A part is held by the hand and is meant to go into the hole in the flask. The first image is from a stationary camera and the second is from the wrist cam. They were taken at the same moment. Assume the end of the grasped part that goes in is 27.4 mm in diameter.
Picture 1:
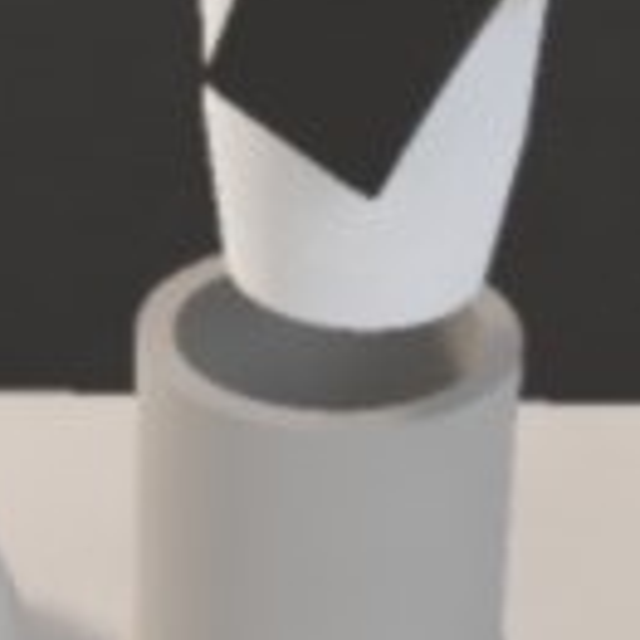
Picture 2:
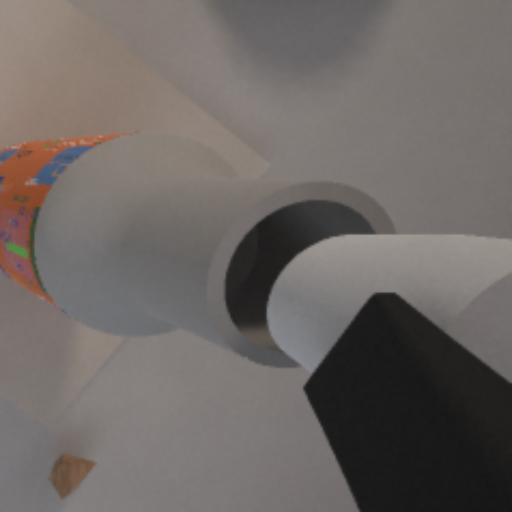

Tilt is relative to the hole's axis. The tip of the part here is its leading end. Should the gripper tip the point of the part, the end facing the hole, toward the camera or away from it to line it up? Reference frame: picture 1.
Toward the camera

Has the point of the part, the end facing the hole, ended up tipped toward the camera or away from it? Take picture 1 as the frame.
Away from it

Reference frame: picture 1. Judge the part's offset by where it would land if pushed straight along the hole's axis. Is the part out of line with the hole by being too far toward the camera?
Yes

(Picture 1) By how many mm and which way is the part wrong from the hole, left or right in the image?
2.0 mm right

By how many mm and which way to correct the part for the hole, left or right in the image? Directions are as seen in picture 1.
2.0 mm left

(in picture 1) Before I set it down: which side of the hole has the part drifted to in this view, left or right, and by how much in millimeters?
Right, 2.0 millimeters
